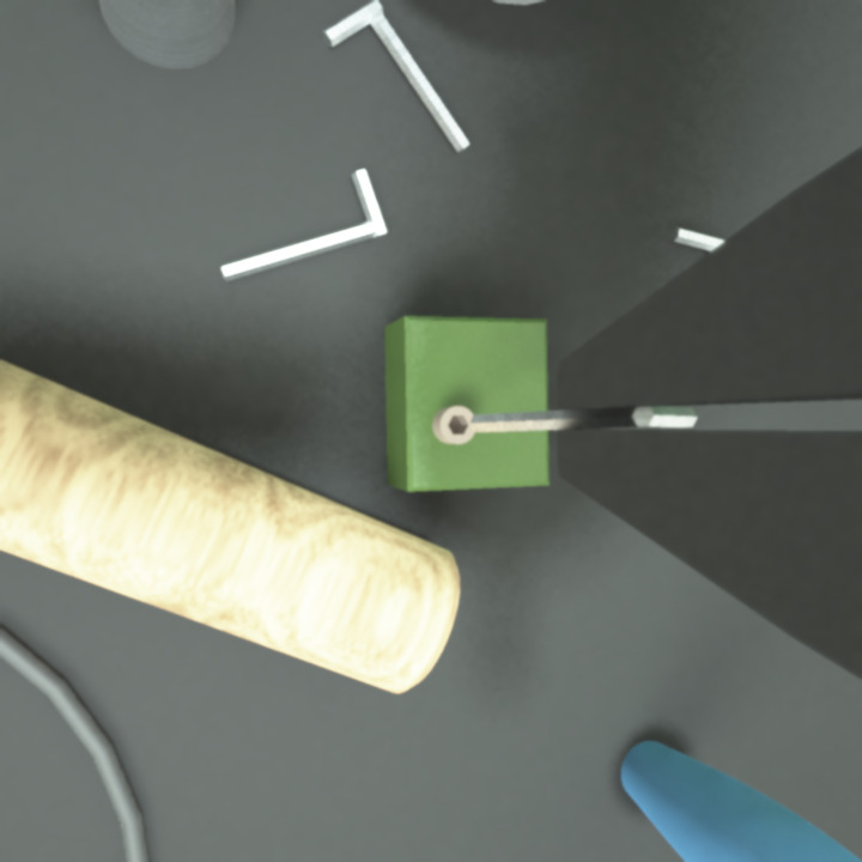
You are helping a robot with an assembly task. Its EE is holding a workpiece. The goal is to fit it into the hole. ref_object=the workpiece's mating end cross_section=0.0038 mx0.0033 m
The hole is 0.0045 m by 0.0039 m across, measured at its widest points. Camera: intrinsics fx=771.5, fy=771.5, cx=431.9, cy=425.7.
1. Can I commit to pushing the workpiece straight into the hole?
Not yet. Tilt the workpiece's tail end 29° towards the camera, pivoting on its leading end. Then guide it straight in.

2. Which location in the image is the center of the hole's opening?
x=458, y=425

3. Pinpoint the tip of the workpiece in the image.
x=475, y=423

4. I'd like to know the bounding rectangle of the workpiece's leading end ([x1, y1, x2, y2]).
[469, 415, 481, 432]

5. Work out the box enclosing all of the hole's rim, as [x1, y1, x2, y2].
[448, 415, 468, 434]

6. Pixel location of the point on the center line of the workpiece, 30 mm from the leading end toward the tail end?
x=614, y=417

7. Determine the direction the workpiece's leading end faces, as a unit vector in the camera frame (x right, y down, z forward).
[-0.71, 0.03, 0.70]

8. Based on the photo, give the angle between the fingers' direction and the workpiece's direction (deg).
26°

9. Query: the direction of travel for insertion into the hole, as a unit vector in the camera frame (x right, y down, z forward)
[-0.29, 0.00, 0.96]

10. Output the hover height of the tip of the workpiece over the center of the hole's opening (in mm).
9 mm

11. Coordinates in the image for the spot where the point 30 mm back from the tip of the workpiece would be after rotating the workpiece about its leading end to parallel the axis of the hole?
x=542, y=423

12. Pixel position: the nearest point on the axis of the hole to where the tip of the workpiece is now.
x=473, y=425

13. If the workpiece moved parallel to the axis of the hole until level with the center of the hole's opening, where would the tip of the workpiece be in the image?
x=460, y=423
